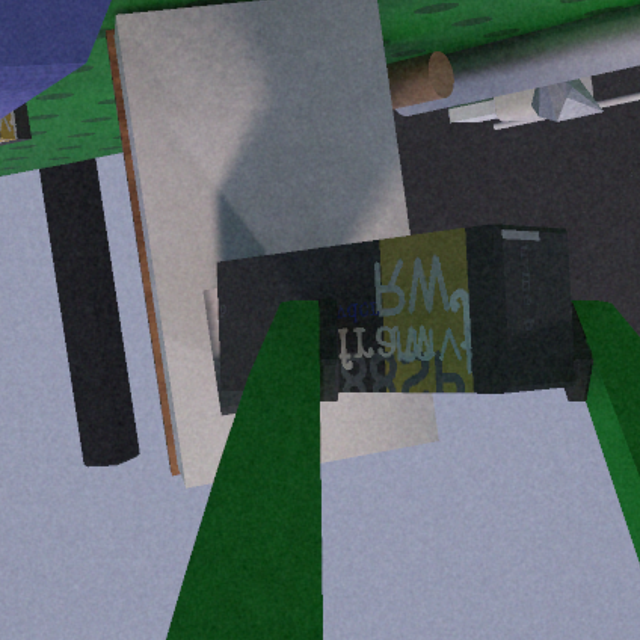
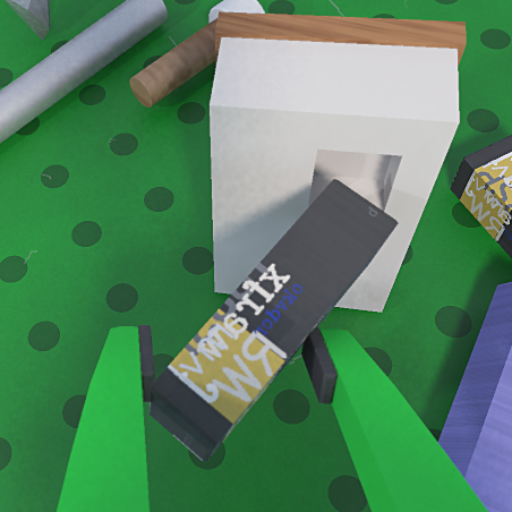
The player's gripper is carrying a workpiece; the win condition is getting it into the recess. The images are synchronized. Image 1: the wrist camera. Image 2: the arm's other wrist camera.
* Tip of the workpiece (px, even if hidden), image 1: (252, 325)
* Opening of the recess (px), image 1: (258, 345)
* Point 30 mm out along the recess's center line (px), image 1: (291, 363)
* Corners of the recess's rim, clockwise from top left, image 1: (202, 290), (295, 276), (313, 399), (221, 416)
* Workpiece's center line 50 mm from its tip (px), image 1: (513, 309)
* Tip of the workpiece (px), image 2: (354, 221)
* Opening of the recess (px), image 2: (351, 183)
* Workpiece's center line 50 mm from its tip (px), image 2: (192, 411)
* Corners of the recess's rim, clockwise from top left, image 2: (317, 149), (402, 155), (383, 215), (307, 208)
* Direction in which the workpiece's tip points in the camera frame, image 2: [0.67, -0.68, 0.29]
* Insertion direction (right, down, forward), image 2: [0.20, -0.85, 0.48]
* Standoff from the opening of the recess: 6.1 mm
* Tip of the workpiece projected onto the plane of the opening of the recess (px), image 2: (355, 195)
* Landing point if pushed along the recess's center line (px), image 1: (247, 323)
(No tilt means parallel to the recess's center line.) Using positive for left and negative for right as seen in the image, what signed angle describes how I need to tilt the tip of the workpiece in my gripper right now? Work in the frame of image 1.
-31°
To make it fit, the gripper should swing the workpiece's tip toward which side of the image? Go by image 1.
Right
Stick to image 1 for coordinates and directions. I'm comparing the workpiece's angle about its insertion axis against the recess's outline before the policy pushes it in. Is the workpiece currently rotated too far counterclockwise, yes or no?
No.
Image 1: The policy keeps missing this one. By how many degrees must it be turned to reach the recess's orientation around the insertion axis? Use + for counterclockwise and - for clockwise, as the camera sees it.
8°
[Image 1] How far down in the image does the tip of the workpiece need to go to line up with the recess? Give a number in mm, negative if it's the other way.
+3.6
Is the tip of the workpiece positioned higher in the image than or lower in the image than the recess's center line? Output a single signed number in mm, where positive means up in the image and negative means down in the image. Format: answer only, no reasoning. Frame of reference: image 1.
+3.6
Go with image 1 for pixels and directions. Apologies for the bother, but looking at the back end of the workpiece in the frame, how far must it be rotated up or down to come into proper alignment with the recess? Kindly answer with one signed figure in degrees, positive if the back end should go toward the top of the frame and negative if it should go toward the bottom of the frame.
-5°
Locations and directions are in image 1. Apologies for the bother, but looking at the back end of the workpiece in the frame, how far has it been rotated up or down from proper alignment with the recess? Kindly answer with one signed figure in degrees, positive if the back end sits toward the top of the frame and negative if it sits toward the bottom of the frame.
+5°
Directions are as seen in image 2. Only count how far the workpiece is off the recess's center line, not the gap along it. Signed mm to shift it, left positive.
0.9 mm
